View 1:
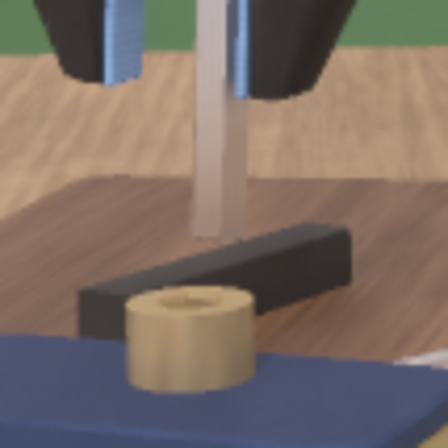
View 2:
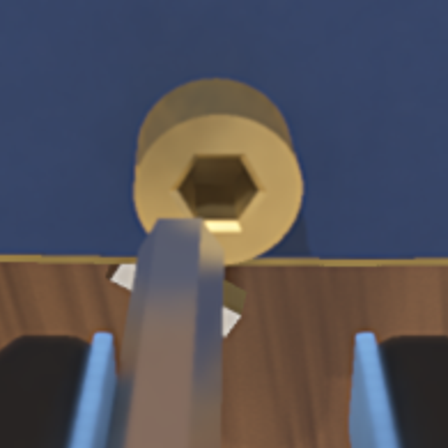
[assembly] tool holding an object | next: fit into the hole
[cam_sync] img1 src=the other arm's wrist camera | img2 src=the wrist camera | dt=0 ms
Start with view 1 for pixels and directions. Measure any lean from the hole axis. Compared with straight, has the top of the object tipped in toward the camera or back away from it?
It has tipped 1.6 degrees in toward the camera.
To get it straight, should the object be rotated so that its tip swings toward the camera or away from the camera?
Toward the camera
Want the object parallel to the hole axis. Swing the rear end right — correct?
No
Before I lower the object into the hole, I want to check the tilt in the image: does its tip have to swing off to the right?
Yes
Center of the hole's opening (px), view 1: [189, 301]
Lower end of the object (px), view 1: [217, 236]
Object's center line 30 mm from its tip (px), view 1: [223, 21]
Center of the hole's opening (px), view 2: [218, 192]
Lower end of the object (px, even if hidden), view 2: [181, 248]
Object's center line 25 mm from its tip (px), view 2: [165, 419]
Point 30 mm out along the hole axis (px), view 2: [236, 371]
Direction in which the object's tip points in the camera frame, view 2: [0.00, -0.42, 0.91]
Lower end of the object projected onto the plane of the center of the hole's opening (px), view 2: [180, 203]
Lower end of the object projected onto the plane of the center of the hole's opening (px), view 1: [219, 300]
